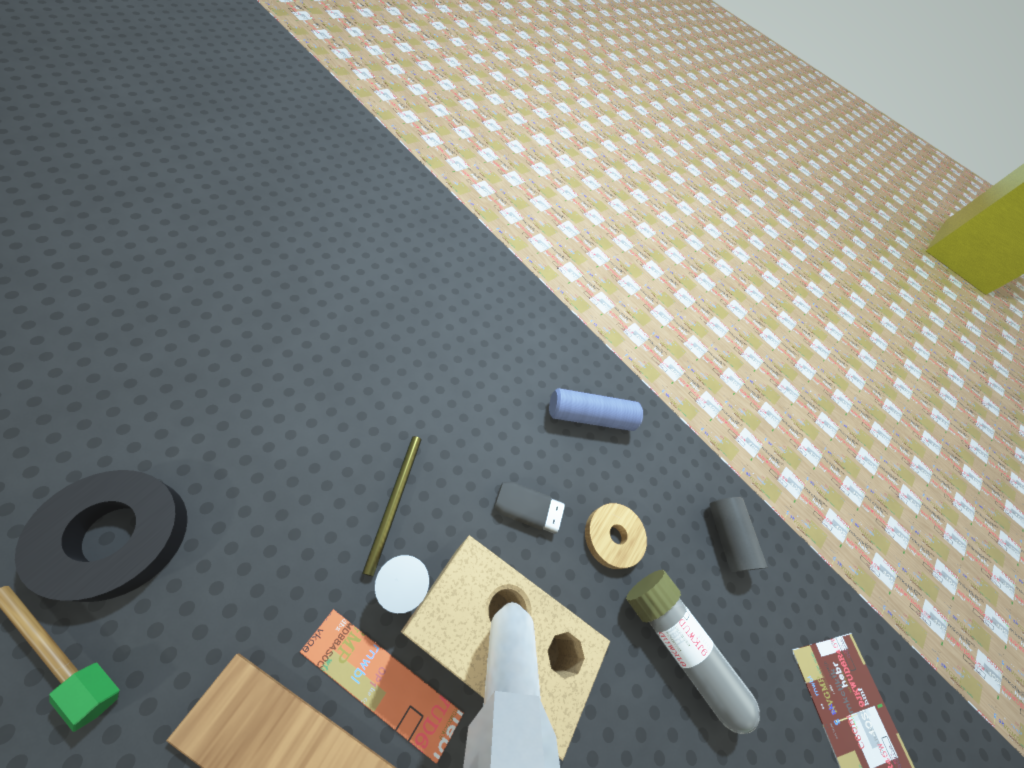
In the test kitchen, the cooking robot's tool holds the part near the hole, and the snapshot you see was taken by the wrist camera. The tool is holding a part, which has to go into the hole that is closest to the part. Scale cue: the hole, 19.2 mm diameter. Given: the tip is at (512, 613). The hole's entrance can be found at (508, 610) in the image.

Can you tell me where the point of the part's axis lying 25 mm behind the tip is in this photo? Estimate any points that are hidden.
(512, 648)
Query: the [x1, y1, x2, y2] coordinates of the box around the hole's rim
[489, 588, 527, 633]
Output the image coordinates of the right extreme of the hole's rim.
(527, 610)
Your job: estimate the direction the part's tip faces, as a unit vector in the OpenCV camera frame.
[0.00, 0.00, 1.00]
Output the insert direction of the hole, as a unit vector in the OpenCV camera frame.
[-0.24, 0.49, 0.84]
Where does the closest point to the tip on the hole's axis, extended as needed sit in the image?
(514, 609)
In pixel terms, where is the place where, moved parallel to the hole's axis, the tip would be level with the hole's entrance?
(506, 614)
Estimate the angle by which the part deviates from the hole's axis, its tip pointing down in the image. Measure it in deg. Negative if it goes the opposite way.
-30
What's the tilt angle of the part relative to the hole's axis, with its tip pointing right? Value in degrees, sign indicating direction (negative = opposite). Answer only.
12
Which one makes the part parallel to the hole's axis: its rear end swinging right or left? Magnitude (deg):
12° right
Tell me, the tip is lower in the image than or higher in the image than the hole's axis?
lower
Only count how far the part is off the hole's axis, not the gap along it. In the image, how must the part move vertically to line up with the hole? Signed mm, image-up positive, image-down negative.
+1 mm
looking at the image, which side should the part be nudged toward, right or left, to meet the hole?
right
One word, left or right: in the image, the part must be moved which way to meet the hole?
right
